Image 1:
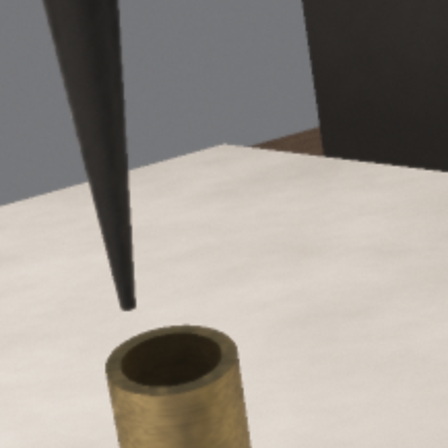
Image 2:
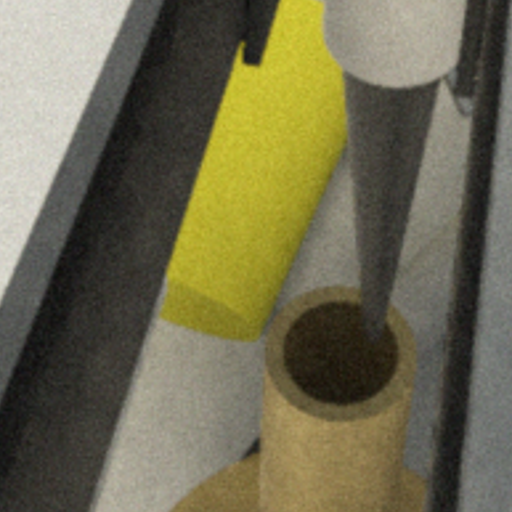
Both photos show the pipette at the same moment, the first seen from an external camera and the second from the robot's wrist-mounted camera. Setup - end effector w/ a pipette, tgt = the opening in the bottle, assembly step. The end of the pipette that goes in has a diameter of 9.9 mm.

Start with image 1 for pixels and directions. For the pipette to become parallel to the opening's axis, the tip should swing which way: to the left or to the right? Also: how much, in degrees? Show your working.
Tip at (128, 307)
30 mm back along its center line: (93, 81)
If it were straight, that would be at (89, 82)
The difference has a component of 4.6 px to the right
At about 8.69 px/mm, that's 4.6 / 8.69 = 0.5 mm
Its tail end leans asin(0.5 / 30) = 1° that way, so its tip points to the left
Answer: 1 degree right

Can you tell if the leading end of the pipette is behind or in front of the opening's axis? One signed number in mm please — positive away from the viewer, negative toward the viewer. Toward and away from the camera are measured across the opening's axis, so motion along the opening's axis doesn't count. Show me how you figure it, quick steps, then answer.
Image 1: tip at (128, 307), opening at (170, 359)
Image 2: tip at (372, 333), opening at (340, 352)
Let g be the gap along the axis, d the offset away from image 1's camera, and s the offset to the right in image 1
s ≈ -4.1 mm
In image 1 it looks 7.2 mm out along the axis: 0.86 g + 0.51 d + 0.01 s = 7.2
In image 2 it looks 2.1 mm out along the axis: 0.51 g - 0.59 d + 0.62 s = 2.1
Solving: g = 8.7 mm, d = -0.4 mm
Answer: -0.4
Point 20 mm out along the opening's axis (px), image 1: (147, 218)
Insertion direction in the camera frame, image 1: [0.21, 0.85, 0.49]
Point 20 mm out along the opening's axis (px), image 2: (349, 249)
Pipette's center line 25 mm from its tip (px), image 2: (383, 193)
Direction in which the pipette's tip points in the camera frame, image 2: [-0.04, 0.73, 0.68]
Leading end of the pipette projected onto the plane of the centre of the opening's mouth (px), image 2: (368, 376)
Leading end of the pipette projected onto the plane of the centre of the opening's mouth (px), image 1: (138, 366)
